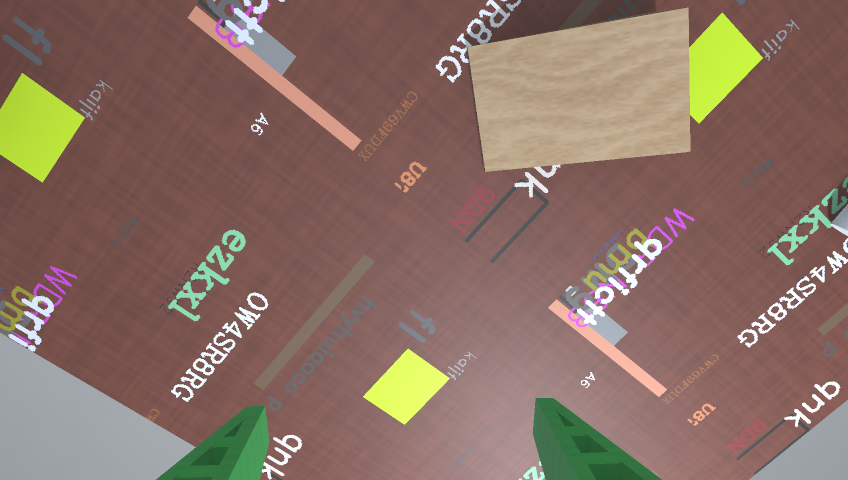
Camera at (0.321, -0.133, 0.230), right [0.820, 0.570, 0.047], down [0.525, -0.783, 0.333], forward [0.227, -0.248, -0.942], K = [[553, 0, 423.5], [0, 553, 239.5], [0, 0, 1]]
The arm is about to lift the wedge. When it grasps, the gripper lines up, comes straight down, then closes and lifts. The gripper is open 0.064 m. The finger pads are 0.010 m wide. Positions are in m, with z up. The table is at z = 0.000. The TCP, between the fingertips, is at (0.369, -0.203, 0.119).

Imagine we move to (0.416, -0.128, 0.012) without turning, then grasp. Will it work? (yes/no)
no

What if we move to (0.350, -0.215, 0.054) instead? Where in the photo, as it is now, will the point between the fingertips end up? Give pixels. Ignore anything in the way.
(334, 299)

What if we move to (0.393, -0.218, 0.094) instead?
(439, 438)

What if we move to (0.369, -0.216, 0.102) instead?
(375, 414)

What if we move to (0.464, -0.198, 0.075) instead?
(631, 453)

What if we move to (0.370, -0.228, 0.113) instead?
(351, 475)

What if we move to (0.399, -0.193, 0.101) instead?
(507, 402)
